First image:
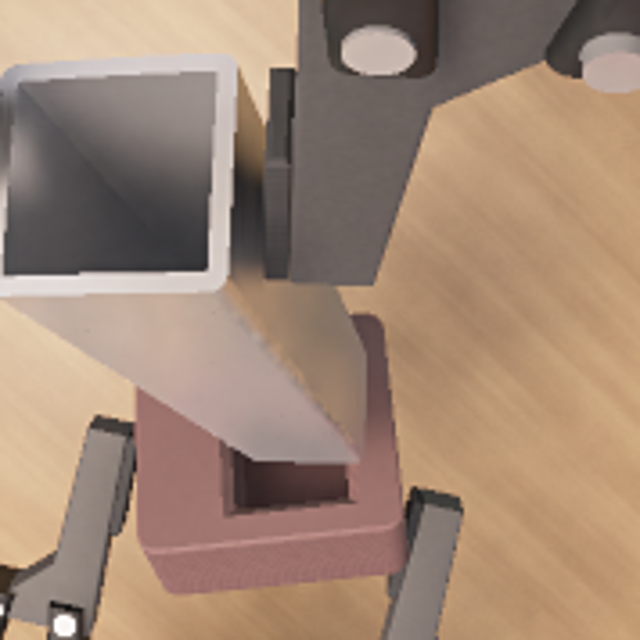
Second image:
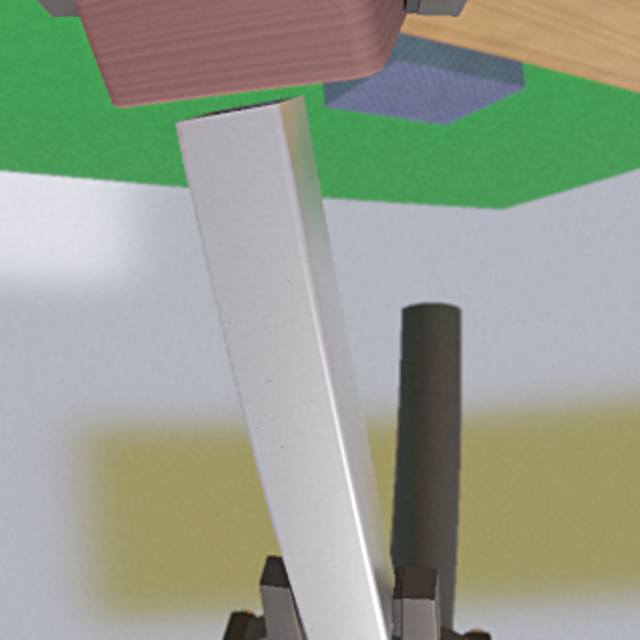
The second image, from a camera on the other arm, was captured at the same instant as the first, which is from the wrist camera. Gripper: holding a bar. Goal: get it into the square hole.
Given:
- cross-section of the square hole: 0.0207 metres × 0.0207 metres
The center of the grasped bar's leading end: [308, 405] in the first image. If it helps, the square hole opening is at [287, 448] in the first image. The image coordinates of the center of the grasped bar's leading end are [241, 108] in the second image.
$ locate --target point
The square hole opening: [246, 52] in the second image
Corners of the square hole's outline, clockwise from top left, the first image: [228, 406], [339, 393], [348, 493], [233, 506]
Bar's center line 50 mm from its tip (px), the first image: [263, 352]
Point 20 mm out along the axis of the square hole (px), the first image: [273, 394]
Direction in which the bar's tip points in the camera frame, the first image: [0.10, 0.05, 0.99]
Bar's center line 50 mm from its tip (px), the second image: [292, 352]
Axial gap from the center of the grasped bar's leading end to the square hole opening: 11.5 mm
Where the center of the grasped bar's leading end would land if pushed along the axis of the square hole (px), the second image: [224, 52]
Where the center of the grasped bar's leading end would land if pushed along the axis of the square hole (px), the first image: [315, 436]
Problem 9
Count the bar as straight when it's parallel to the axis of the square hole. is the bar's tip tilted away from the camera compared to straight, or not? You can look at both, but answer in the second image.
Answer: yes
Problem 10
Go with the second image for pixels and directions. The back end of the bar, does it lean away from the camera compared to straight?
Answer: No
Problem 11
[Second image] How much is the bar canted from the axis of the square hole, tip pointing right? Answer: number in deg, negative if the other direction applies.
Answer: 7
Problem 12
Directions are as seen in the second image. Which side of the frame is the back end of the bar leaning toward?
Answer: Left
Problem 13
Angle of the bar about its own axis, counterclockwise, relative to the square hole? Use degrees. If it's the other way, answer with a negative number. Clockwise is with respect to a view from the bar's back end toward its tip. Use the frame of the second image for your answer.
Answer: -8
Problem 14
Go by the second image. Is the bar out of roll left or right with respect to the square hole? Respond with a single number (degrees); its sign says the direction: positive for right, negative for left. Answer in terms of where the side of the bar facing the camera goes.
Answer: 8
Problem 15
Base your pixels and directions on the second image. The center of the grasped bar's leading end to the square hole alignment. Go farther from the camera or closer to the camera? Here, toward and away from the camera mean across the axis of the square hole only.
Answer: Closer
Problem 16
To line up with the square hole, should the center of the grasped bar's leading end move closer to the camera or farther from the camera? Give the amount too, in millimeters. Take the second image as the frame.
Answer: Closer, 4.2 mm
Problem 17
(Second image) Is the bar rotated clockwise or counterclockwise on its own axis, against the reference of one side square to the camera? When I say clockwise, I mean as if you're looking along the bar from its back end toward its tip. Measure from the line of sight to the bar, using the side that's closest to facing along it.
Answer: Counterclockwise
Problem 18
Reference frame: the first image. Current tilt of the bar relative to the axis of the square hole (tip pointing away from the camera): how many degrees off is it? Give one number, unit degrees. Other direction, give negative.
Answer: 20
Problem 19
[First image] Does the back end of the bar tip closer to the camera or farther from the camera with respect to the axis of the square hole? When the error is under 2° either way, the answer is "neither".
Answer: Closer
